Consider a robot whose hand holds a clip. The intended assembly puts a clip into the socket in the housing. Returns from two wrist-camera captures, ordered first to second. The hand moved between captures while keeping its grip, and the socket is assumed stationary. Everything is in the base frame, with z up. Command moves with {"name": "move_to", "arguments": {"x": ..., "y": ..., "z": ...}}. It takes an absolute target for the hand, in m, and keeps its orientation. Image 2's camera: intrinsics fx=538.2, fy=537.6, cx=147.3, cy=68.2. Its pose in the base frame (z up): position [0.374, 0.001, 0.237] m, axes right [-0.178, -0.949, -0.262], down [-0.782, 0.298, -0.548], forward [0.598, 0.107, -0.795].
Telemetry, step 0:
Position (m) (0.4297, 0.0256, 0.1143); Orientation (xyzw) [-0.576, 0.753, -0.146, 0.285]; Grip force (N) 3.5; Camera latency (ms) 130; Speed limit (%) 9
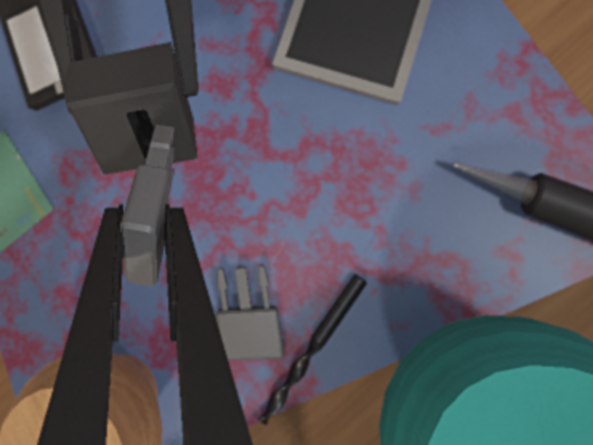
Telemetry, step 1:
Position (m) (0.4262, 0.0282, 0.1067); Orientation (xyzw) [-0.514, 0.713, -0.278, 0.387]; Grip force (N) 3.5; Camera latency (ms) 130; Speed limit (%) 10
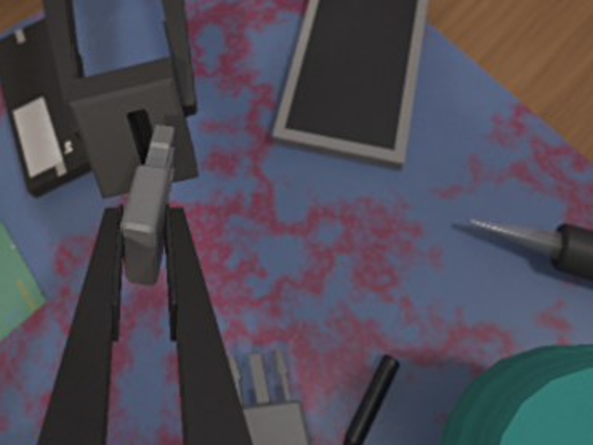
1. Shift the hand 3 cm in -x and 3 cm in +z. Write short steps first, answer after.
Now at (0.4262, 0.0282, 0.1067)
Move by (-0.0300, 0.0000, 0.0300)
x: 0.4262 - 0.0300 = 0.3962
y: 0.0282 + 0.0000 = 0.0282
z: 0.1067 + 0.0300 = 0.1367
=> {"name": "move_to", "arguments": {"x": 0.3962, "y": 0.0282, "z": 0.1367}}

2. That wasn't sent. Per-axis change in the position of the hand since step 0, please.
(-0.0035, 0.0026, -0.0076)

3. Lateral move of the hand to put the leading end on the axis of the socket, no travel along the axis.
{"name": "move_to", "arguments": {"x": 0.4262, "y": 0.0340, "z": 0.1068}}
